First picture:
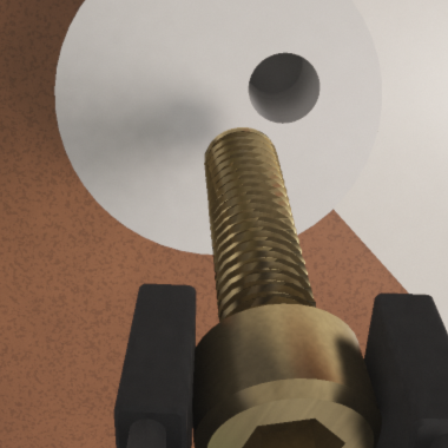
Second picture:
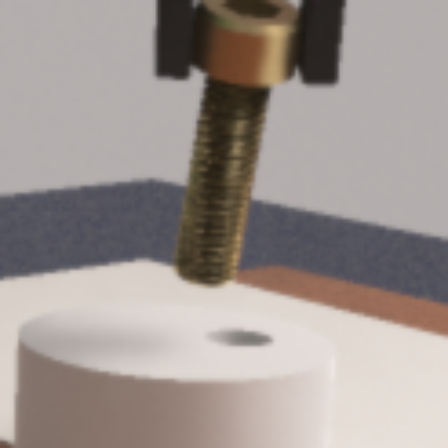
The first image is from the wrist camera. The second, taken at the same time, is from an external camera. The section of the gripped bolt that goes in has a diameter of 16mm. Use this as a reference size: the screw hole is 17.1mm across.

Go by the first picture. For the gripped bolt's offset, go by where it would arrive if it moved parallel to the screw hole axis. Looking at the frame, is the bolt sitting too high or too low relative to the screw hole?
Too low
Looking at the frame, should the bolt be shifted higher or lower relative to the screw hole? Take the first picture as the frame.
Higher
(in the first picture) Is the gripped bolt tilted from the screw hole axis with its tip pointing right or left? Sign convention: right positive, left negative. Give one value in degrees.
-5
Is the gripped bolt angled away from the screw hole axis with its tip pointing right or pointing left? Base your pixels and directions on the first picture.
Left
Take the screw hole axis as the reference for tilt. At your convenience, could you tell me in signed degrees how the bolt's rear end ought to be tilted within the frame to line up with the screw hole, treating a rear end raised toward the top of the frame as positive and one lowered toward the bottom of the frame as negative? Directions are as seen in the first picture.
+17°
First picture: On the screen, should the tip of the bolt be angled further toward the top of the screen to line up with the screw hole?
No
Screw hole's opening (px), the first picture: (284, 88)
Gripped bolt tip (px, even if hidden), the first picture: (240, 156)
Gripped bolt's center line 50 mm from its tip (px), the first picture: (270, 336)
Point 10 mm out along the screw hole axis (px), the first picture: (287, 96)
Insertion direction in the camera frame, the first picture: [0.04, -0.30, 0.95]
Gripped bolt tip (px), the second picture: (204, 272)
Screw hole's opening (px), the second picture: (239, 338)
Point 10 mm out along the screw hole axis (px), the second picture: (241, 299)
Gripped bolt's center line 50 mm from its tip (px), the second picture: (238, 83)
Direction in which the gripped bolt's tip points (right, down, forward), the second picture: [-0.09, 0.85, 0.52]
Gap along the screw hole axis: 18.8 mm
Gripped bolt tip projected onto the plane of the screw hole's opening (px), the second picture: (199, 347)
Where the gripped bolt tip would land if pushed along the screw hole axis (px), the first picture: (238, 134)
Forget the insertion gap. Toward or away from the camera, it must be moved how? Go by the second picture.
Away from the camera
